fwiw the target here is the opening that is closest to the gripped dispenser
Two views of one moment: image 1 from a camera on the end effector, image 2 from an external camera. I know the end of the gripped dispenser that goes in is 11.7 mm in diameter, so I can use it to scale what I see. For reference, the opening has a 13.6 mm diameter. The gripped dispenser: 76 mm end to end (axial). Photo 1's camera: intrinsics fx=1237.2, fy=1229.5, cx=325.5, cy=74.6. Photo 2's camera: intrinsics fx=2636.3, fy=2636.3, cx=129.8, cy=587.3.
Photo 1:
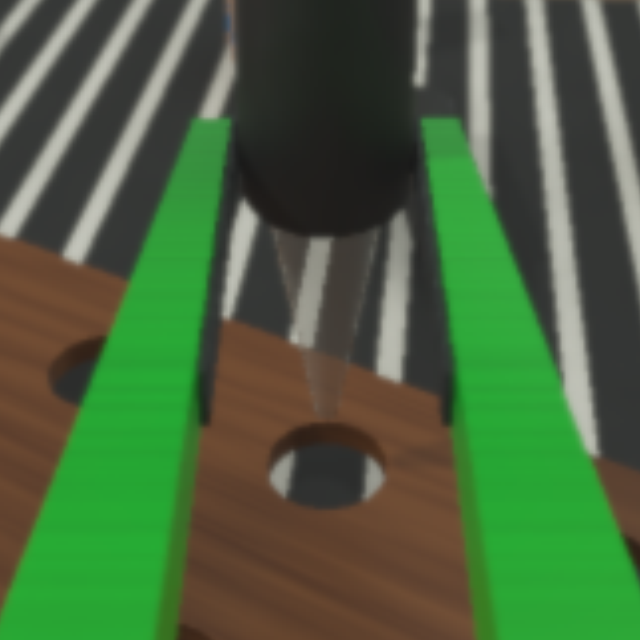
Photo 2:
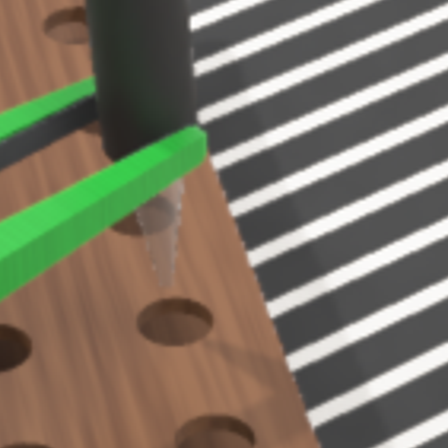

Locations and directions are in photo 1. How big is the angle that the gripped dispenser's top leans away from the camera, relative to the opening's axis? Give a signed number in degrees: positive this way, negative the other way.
-5
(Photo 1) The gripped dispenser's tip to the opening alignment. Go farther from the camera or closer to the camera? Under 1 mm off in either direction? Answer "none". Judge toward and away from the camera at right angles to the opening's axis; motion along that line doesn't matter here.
farther
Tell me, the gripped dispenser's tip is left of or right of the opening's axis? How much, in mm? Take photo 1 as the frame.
left, 0.1 mm
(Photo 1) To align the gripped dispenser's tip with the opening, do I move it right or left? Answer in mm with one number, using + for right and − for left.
+0.1
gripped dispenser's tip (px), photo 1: (326, 411)
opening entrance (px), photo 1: (326, 463)
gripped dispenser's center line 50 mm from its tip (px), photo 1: (325, 10)
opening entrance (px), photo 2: (174, 321)
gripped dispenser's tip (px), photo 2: (166, 282)
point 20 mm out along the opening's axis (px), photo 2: (173, 229)
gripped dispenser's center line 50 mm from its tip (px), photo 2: (141, 44)
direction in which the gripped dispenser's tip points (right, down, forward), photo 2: [0.09, 0.67, 0.74]
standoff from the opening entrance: 9.5 mm
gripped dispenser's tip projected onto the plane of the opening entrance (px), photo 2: (167, 325)
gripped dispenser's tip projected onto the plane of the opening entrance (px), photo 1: (326, 475)
